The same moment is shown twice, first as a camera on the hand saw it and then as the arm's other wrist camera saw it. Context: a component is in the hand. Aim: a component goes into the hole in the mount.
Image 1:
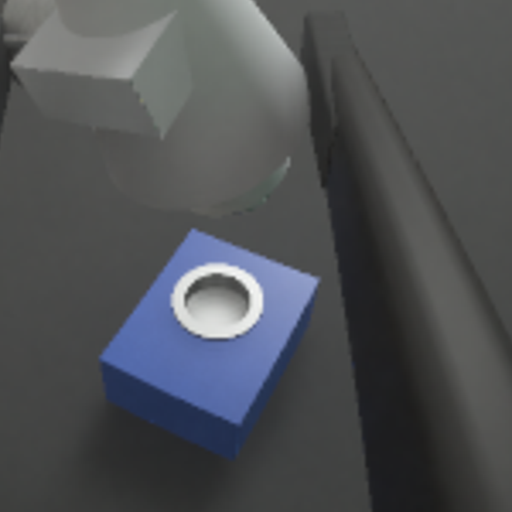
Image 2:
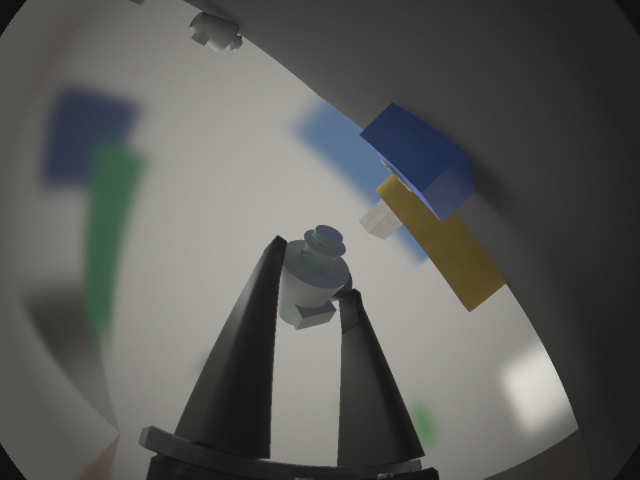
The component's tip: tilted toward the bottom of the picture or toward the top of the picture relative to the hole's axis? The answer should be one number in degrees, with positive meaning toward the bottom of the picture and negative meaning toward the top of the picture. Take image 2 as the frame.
-19
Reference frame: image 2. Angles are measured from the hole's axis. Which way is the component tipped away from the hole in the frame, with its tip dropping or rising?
rising
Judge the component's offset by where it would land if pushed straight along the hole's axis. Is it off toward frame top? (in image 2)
Yes
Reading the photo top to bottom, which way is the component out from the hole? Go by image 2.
Toward the top
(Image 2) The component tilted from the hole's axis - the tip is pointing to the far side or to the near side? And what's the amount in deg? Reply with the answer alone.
9° to the near side
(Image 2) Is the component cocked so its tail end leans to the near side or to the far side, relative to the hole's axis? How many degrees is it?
9° to the far side
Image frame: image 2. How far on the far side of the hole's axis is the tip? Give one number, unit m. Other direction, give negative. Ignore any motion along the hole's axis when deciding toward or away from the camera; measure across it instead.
-0.002
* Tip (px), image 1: (240, 185)
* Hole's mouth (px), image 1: (217, 300)
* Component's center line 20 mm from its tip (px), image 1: (205, 118)
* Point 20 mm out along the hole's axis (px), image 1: (220, 252)
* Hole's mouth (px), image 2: (395, 175)
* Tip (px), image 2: (329, 232)
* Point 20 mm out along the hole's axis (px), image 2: (366, 204)
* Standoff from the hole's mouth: 0.043 m
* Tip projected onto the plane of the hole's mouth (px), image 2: (392, 172)
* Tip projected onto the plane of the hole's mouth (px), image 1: (230, 302)
